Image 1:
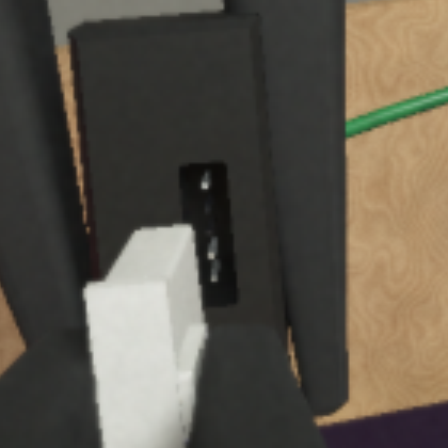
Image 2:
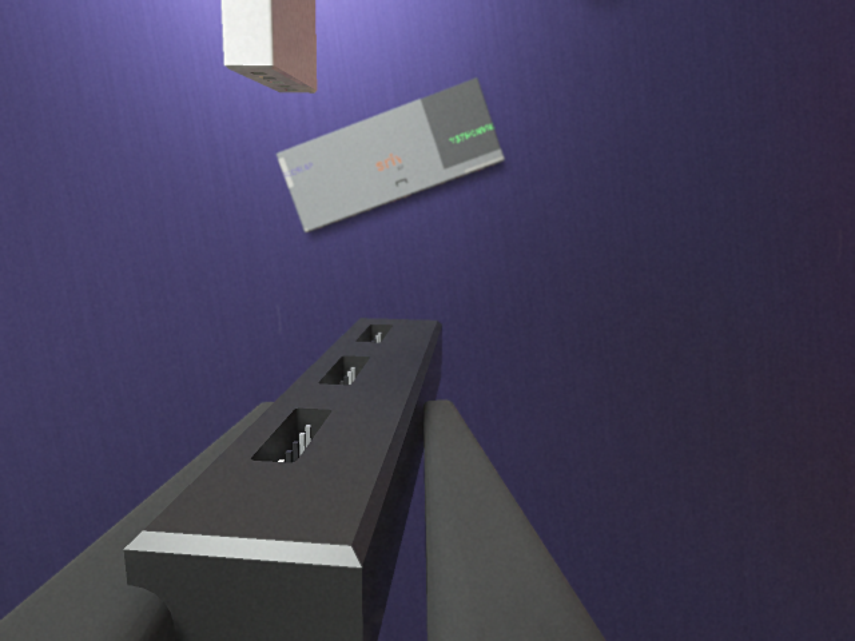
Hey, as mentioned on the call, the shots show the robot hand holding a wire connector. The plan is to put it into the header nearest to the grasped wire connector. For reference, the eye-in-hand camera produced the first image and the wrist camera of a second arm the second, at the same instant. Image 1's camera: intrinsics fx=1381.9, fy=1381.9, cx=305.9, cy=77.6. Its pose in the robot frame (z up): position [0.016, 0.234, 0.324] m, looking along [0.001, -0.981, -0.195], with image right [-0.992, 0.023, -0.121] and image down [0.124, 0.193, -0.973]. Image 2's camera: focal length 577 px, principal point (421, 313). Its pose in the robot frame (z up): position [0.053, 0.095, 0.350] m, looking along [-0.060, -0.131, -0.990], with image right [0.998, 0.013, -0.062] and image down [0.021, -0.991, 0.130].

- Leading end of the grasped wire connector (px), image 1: (173, 322)
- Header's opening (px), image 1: (208, 235)
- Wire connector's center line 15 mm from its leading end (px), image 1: (154, 374)
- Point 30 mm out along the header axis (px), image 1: (192, 304)
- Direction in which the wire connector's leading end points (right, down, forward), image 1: [0.01, -0.10, 0.99]
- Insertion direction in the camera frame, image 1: [-0.01, -0.12, 0.99]
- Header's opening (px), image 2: (295, 432)
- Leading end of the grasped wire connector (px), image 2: (276, 82)
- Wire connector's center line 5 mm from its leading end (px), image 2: (275, 37)
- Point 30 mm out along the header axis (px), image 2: (287, 218)
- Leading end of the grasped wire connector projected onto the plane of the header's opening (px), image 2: (290, 441)
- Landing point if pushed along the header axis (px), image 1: (203, 211)
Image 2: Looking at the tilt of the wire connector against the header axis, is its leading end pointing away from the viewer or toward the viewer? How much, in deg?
1.7 degrees away
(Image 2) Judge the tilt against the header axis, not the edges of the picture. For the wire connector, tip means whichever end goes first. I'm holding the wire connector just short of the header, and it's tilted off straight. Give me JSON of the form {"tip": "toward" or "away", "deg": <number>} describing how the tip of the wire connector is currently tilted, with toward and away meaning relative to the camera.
{"tip": "away", "deg": 1.7}
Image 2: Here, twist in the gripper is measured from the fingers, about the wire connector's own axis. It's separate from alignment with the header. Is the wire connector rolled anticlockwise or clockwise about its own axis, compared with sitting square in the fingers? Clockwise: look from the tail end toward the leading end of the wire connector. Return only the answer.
Anticlockwise
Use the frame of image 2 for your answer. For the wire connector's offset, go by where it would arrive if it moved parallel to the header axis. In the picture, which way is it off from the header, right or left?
left
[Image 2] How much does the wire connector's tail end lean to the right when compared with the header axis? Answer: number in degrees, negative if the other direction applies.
+0.6
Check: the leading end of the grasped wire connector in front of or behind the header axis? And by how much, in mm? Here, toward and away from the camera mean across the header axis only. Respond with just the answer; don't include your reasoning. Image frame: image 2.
3 mm in front
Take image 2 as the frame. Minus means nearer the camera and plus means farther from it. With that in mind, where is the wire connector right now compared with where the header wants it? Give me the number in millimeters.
-3 mm
